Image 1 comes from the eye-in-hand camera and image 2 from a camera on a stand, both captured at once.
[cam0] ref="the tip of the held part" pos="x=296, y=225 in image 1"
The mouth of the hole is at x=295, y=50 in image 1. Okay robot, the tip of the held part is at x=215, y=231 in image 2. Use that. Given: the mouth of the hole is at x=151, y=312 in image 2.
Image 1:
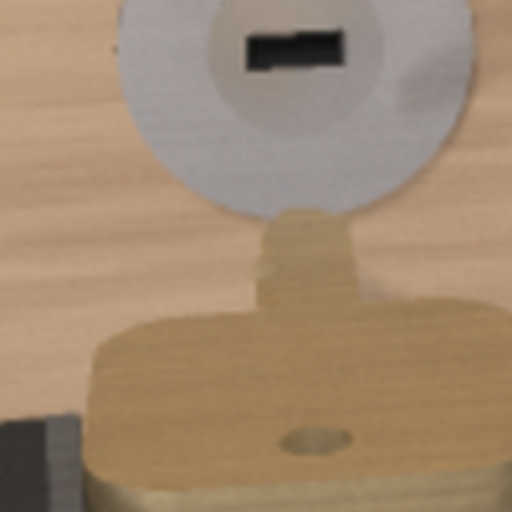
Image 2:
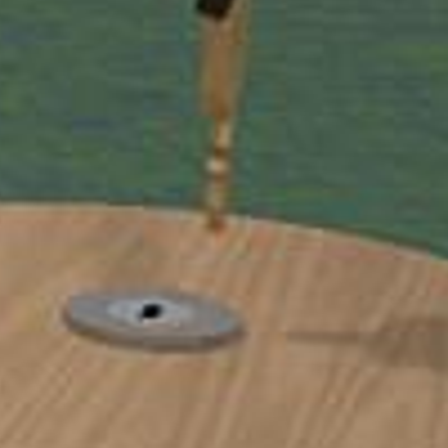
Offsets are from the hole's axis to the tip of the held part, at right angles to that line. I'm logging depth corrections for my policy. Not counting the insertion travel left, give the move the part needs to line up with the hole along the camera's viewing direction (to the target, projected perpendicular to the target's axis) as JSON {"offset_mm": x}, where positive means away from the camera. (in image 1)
{"offset_mm": -8.0}
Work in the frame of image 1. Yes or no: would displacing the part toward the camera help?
Yes
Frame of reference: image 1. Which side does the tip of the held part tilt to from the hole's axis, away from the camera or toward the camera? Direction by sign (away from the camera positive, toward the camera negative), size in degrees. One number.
2
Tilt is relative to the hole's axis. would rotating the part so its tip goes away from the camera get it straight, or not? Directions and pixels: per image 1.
no
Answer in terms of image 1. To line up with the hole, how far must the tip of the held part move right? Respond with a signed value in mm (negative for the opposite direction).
3.0
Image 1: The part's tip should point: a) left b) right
a
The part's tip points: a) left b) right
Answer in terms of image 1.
b
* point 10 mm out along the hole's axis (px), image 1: x=306, y=90
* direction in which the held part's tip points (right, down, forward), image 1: [0.05, -0.18, 0.98]
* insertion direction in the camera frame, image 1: [-0.01, -0.20, 0.98]
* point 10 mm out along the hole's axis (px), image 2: x=157, y=247
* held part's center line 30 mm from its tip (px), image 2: x=227, y=34
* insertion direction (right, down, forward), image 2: [-0.04, 0.95, 0.31]
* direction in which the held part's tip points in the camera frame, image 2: [0.00, 0.94, 0.35]
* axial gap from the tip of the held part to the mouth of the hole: 13.9 mm
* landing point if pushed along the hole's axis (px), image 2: x=206, y=321
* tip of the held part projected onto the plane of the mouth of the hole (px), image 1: x=281, y=161
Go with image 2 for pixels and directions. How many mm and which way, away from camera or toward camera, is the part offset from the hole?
2.5 mm toward the camera.
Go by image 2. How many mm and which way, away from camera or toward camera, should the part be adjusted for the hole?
2.5 mm away from the camera.
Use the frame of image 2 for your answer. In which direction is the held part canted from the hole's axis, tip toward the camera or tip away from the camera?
away
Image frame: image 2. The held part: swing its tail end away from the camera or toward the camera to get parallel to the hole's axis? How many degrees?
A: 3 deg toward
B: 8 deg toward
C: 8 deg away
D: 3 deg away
D
